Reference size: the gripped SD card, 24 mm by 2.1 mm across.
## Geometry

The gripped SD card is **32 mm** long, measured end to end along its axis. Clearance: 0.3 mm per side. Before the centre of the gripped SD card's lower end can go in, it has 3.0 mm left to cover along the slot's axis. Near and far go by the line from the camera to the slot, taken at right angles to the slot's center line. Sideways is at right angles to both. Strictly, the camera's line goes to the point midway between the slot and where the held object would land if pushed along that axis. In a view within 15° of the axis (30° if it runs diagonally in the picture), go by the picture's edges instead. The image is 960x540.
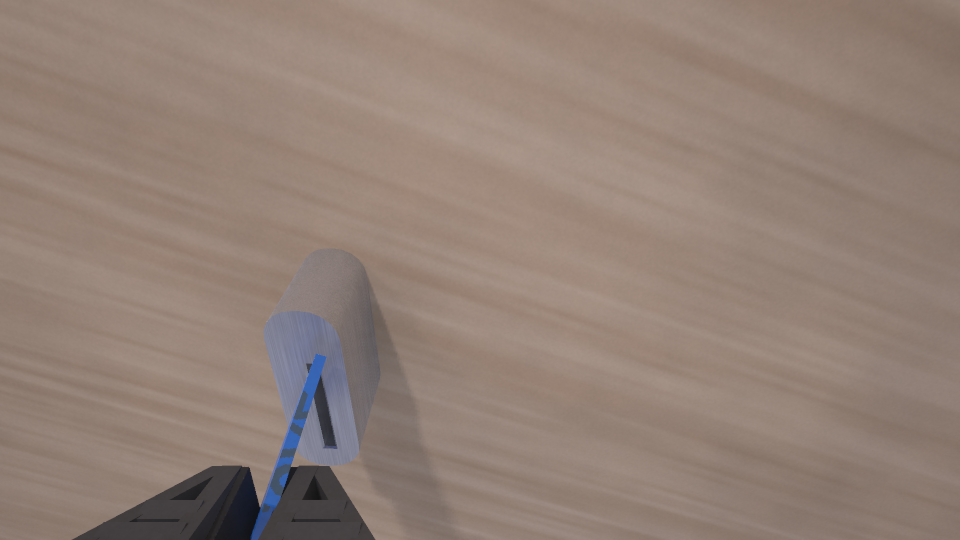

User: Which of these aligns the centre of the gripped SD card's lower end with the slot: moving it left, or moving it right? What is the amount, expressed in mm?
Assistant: Right, 4 mm
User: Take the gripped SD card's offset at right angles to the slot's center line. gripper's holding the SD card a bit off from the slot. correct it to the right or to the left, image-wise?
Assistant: to the right
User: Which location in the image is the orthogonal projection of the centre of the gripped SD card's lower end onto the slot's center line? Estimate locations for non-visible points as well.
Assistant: (317,418)
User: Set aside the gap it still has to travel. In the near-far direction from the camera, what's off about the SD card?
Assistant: It's too near the camera.
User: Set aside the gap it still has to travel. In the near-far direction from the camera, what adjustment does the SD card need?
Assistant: Move it farther from the camera.
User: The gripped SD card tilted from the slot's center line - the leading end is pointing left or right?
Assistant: Left
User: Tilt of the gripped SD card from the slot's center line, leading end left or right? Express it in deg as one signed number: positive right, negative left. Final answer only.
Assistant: -4
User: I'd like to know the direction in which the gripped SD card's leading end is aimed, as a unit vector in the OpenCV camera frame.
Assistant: [0.01, -0.58, 0.82]
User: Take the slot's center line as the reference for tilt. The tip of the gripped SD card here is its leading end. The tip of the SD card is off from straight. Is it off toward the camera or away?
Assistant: toward
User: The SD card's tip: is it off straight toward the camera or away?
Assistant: Toward, by 2°.
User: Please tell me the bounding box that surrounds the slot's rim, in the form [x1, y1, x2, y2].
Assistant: [305, 365, 335, 447]
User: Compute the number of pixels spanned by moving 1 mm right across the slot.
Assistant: 4.7
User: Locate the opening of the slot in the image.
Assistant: (321,408)
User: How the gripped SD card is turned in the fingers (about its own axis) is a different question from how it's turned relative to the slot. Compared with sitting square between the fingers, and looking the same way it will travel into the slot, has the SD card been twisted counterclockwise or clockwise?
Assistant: clockwise
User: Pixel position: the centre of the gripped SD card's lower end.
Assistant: (306,393)
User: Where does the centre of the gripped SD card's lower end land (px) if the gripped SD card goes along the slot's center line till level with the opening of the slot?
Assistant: (311,383)
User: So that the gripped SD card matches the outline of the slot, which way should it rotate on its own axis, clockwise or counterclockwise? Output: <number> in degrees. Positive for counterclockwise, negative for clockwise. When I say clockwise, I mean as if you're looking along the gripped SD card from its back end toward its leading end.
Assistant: 25
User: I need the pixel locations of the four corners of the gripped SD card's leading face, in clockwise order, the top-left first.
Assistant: (316,352), (326,356), (298,429), (288,427)
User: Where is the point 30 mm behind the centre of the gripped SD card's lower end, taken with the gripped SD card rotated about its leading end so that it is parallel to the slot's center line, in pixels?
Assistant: (248,526)
